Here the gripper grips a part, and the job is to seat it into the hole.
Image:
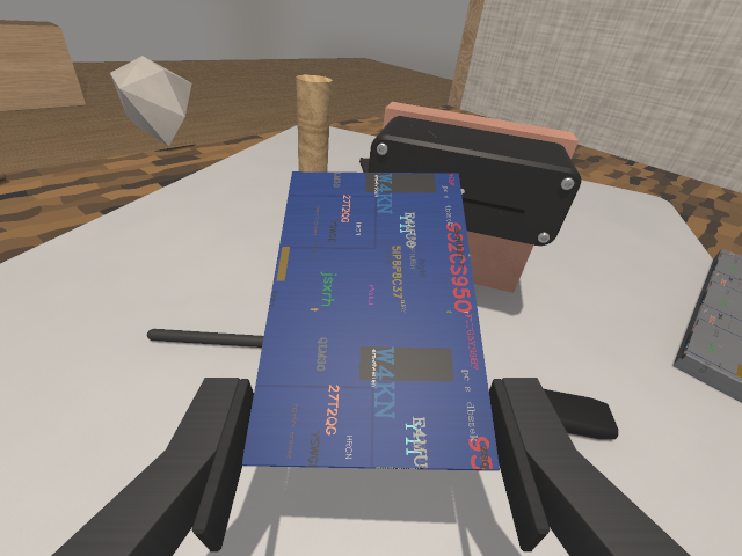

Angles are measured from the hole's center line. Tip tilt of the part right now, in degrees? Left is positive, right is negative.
+17°
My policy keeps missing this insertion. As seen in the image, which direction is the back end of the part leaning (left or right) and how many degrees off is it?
Right, 17 degrees
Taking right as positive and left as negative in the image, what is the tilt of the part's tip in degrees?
-17°
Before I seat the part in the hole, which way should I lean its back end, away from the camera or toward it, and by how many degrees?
Toward the camera, by 21 degrees.
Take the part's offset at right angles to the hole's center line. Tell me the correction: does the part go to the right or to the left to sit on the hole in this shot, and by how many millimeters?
To the right, 33 millimeters
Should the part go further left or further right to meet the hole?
right
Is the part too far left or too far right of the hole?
left
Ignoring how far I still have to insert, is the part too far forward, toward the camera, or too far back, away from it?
It's too far forward.
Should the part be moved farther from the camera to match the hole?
Yes
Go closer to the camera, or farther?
Farther.
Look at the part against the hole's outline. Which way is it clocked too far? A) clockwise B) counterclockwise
B
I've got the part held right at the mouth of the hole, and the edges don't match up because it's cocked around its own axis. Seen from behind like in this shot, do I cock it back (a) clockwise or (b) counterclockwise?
a
